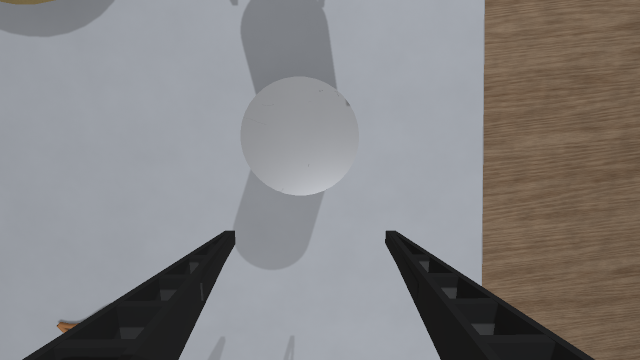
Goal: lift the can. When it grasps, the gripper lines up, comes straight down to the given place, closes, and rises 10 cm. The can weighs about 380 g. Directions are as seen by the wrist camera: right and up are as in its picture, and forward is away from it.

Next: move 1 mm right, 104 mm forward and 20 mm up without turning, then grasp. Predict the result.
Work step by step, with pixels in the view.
Open fingertips: (275, 184) and (358, 184)
Their height above the table: 77 mm
Way in: clear.
The fingers overlap it by 33 mm from their tips.
They only catch its edge, so the first finger pushes it aside.
Answer: A finger catches its edge, and pushes it aside.
